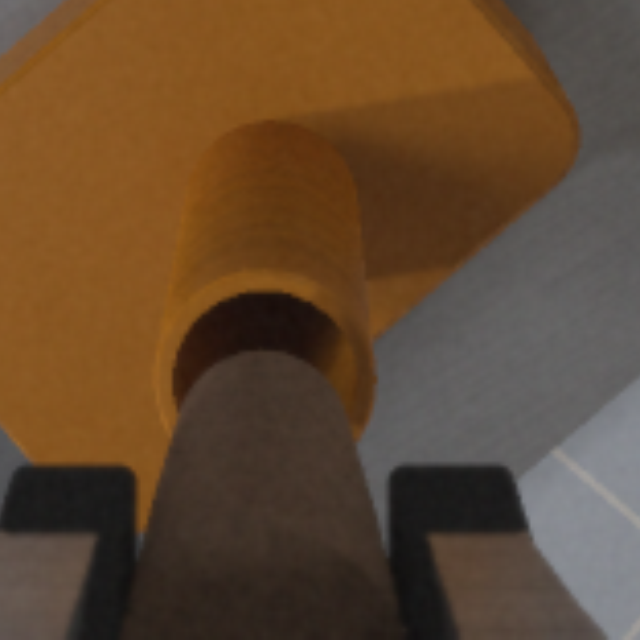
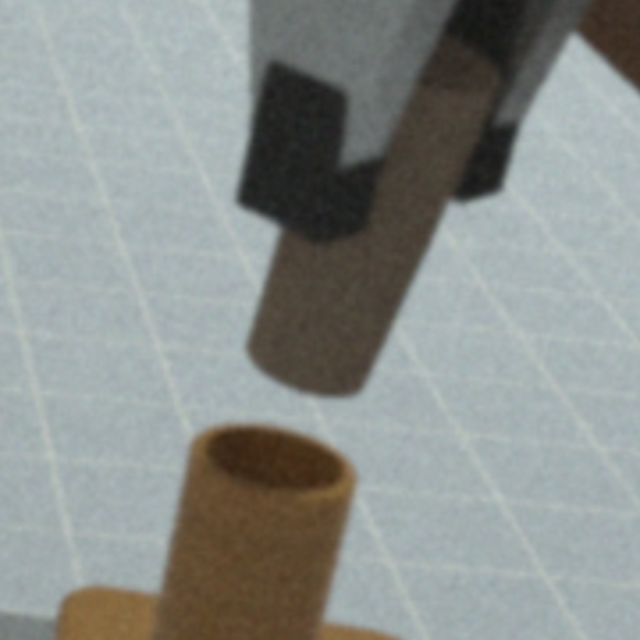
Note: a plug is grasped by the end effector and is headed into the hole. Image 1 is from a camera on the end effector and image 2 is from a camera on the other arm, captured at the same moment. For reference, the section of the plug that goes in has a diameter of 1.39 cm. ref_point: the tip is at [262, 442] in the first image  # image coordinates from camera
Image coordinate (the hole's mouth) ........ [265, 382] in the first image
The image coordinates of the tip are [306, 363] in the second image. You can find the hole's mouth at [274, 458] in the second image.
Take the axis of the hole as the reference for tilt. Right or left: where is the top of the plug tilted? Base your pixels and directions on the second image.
right
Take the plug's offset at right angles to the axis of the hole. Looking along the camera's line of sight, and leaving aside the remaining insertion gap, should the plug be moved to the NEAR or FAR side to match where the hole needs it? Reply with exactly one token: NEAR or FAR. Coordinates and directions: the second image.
FAR
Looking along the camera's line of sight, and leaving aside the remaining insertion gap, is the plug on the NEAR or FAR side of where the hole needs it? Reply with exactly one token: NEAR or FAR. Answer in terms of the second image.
NEAR
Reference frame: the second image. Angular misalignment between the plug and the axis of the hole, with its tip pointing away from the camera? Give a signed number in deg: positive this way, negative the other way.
6
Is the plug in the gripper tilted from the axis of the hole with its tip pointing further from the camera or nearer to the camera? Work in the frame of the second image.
Further
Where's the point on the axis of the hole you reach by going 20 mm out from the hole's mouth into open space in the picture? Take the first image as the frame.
[259, 534]
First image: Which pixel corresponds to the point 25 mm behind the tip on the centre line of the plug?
[262, 612]
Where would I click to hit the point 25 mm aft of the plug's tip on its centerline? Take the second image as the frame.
[391, 135]
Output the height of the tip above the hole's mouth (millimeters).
11.0 mm
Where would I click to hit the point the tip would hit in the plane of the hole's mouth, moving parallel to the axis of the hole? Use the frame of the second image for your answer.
[283, 463]
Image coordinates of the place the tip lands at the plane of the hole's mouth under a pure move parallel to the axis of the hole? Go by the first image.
[265, 367]
